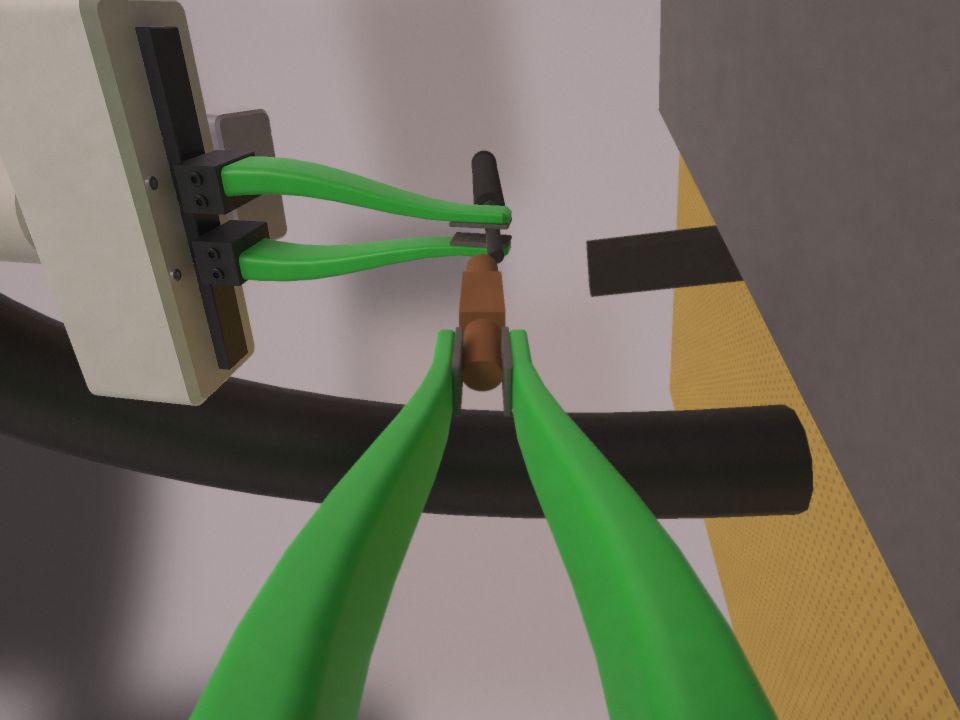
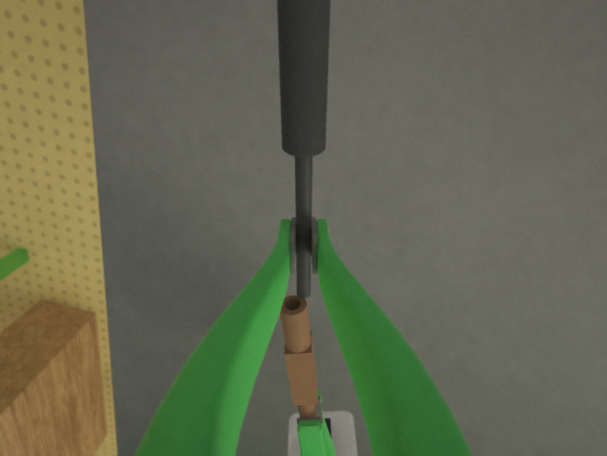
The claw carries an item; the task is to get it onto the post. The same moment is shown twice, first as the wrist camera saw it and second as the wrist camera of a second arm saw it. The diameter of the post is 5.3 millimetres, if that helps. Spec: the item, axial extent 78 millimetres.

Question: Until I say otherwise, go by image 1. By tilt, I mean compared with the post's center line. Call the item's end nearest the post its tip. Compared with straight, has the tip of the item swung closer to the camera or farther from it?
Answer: farther
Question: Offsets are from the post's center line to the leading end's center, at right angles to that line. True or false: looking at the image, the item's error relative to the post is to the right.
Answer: False
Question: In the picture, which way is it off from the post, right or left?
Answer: left
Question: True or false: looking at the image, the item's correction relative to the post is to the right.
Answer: True
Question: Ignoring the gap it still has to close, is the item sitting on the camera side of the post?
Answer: No
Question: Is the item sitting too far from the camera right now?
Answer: Yes
